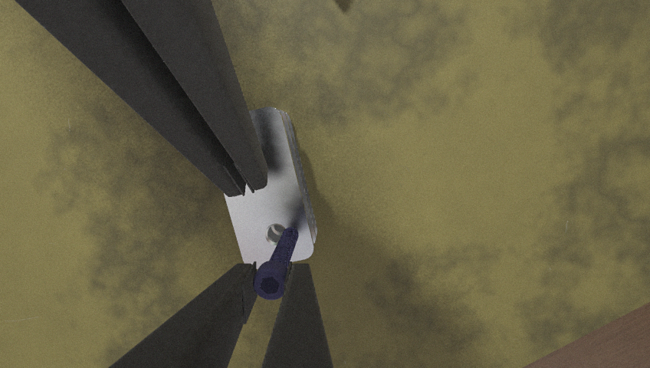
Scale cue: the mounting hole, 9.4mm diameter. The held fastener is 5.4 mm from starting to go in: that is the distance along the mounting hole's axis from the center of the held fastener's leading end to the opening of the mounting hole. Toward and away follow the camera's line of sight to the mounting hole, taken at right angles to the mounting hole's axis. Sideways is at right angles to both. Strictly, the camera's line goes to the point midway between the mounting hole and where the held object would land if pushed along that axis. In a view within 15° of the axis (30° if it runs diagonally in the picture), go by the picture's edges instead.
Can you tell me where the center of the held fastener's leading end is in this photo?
(290, 234)

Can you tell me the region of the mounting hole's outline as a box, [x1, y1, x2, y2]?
[267, 225, 285, 243]

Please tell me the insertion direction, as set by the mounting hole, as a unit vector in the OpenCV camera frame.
[0.04, -0.17, 0.99]

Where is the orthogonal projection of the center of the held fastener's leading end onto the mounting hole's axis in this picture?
(274, 238)

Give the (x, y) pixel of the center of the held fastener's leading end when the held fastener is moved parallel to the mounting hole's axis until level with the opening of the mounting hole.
(292, 230)

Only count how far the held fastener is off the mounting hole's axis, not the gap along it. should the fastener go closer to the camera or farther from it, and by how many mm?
farther from the camera, 5.7 mm

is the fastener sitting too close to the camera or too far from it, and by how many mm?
too close to the camera, 5.7 mm

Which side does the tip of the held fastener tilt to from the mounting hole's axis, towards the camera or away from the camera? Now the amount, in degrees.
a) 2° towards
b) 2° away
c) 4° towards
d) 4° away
c

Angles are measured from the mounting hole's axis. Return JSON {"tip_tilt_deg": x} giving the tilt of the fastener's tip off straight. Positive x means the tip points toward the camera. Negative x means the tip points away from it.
{"tip_tilt_deg": 4}
